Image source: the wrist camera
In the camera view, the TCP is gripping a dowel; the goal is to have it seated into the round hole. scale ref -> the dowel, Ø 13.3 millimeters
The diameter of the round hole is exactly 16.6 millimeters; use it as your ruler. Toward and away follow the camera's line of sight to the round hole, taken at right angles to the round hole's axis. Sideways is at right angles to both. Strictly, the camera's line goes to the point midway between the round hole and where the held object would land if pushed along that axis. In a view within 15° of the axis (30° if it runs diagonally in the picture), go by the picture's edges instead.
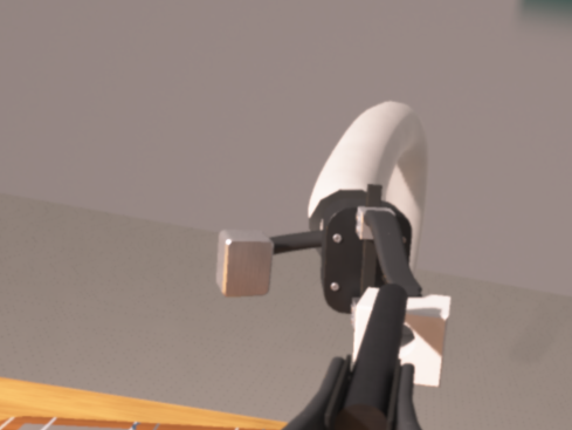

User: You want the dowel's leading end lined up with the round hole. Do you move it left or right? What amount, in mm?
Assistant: 8.7 mm right
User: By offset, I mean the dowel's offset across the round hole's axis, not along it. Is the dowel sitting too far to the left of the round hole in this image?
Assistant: Yes
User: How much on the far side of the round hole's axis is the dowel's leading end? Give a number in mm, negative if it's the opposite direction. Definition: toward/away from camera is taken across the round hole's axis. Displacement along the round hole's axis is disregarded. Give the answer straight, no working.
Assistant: -20.3
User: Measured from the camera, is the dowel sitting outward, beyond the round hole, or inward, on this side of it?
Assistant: Inward
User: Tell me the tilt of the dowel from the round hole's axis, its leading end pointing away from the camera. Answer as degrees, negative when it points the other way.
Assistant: -2
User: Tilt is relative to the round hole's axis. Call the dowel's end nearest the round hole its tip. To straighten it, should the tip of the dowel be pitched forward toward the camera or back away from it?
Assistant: The tip should be pitched back away from the camera.
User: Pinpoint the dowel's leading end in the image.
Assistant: (392, 298)
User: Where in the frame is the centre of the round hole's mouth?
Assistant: (397, 339)
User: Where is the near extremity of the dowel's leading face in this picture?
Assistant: (397, 284)
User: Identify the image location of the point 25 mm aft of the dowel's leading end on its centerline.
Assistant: (385, 324)
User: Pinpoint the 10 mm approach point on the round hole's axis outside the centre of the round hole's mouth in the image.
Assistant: (393, 349)
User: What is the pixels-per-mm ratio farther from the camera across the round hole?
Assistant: 2.1
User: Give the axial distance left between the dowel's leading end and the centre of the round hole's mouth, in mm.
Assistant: 8.1
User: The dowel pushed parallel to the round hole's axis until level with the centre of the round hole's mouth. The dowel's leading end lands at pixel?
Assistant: (394, 292)
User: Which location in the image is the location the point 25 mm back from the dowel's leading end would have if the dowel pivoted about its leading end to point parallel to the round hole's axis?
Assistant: (381, 320)
